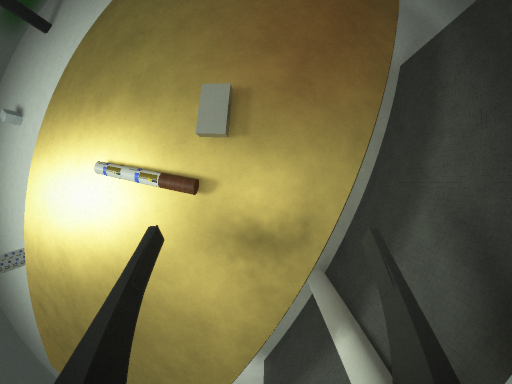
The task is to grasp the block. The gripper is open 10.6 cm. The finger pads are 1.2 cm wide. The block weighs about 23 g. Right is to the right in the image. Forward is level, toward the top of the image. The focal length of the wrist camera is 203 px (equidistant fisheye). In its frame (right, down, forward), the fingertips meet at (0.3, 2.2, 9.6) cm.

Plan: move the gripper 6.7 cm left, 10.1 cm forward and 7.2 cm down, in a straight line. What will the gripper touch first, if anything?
Nothing

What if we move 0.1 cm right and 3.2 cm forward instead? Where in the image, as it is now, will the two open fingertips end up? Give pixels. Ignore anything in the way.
(161, 171) and (369, 172)

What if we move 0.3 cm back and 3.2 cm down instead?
(184, 226) and (342, 227)

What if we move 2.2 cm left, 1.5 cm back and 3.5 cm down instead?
(159, 239) and (309, 244)

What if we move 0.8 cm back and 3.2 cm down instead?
(184, 234) and (342, 235)

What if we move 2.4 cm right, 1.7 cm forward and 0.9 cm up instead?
(198, 202) and (411, 202)

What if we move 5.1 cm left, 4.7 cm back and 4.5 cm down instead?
(140, 269) and (264, 282)

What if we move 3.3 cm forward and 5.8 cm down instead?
(195, 174) and (331, 175)

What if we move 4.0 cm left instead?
(107, 227) and (289, 237)
